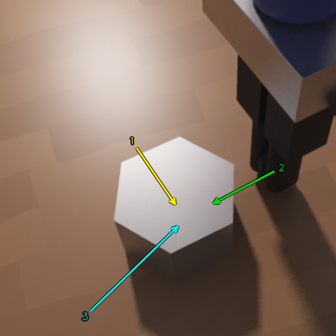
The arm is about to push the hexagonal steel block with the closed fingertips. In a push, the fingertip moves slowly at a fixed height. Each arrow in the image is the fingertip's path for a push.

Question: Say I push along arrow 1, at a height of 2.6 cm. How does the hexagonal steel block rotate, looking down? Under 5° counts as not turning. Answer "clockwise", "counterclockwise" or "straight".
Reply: straight

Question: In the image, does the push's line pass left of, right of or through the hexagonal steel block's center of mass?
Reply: Through it

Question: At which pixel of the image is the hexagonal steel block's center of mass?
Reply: (178, 209)

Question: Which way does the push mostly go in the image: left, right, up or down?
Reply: down

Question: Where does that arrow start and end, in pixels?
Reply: From (137, 148) to (174, 204)
